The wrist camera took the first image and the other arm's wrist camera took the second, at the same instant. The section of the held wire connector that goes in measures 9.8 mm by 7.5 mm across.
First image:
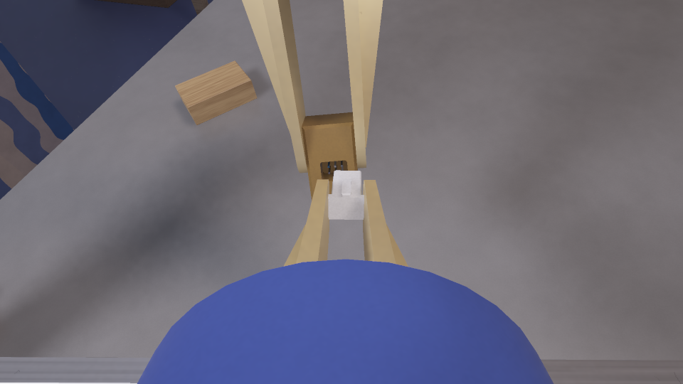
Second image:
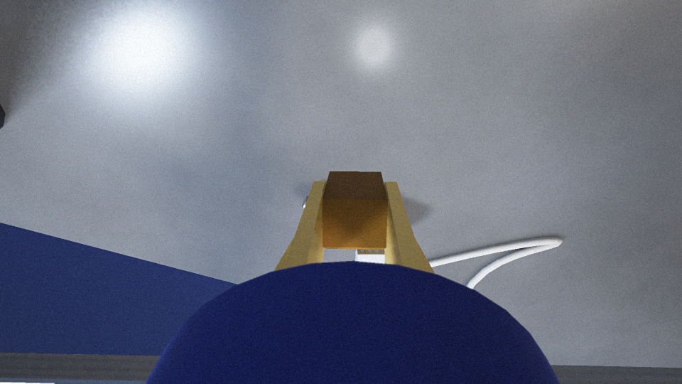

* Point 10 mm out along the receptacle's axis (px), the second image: (356, 255)
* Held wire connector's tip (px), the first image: (347, 179)
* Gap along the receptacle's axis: 8 mm
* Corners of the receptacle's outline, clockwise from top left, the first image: (319, 162), (346, 160), (348, 179), (322, 181)
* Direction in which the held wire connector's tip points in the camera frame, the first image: [0.03, -0.45, 0.89]
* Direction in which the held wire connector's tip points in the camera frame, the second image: [0.03, -0.95, -0.32]
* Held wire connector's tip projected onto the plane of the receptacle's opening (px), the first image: (347, 171)
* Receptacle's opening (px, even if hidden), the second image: (356, 228)
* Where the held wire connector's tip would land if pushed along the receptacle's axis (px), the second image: (371, 228)
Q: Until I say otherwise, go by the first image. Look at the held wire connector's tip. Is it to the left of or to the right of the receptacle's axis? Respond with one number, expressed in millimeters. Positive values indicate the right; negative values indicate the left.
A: 5
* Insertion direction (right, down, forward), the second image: [0.00, -0.96, -0.28]
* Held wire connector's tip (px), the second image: (370, 249)
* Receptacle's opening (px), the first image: (334, 171)
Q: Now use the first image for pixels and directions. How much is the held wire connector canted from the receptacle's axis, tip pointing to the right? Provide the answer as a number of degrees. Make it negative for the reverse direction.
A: 1
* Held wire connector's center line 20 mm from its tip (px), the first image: (346, 206)
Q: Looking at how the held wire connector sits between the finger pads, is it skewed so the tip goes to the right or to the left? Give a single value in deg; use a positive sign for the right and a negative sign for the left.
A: 1
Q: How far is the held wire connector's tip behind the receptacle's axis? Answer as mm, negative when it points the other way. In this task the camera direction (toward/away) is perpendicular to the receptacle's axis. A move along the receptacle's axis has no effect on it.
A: 0
